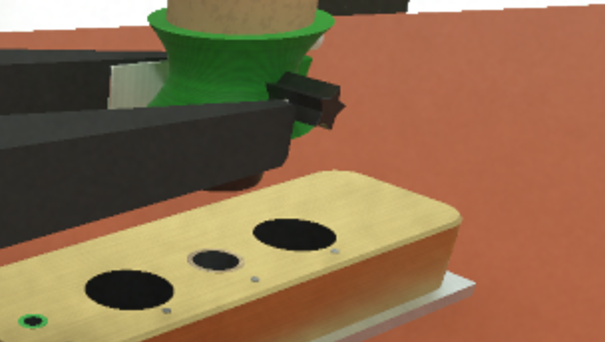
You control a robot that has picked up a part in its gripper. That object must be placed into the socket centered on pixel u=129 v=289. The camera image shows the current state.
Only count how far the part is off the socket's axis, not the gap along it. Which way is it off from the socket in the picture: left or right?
Right
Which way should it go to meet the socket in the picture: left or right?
Left
